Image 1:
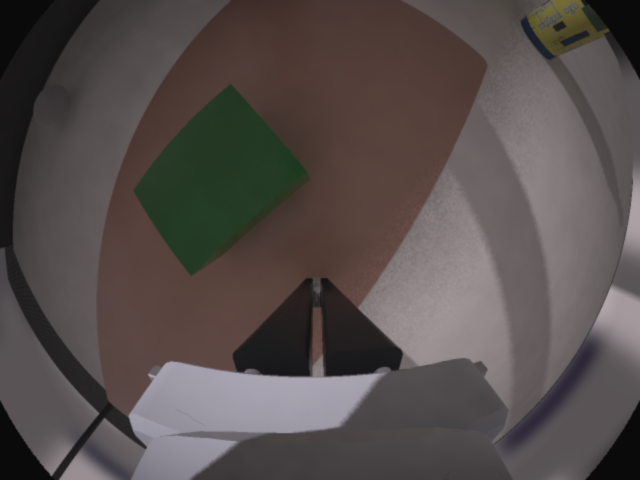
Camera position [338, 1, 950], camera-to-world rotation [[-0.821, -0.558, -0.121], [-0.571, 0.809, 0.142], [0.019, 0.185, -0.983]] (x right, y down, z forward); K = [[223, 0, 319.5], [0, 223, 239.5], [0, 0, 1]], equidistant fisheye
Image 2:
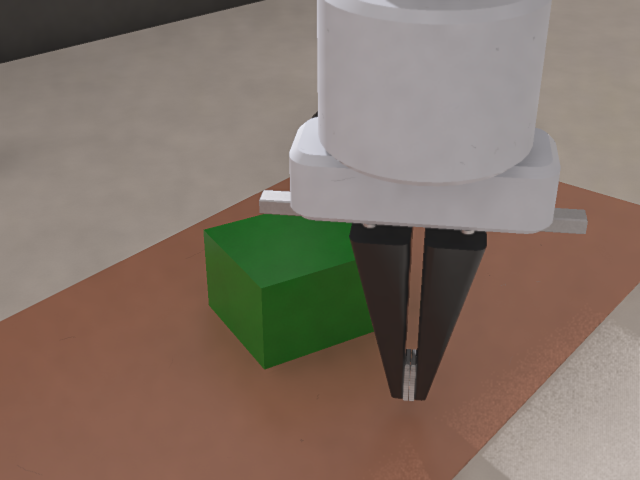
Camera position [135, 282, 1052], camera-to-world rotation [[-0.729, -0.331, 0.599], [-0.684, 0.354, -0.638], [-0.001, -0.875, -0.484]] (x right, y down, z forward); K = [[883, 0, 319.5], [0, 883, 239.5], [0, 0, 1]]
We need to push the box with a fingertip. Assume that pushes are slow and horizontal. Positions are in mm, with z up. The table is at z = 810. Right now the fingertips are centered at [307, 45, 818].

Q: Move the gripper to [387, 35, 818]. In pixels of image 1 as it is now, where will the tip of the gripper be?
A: [220, 202]

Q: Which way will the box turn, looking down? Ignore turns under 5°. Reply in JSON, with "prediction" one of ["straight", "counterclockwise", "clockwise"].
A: {"prediction": "clockwise"}
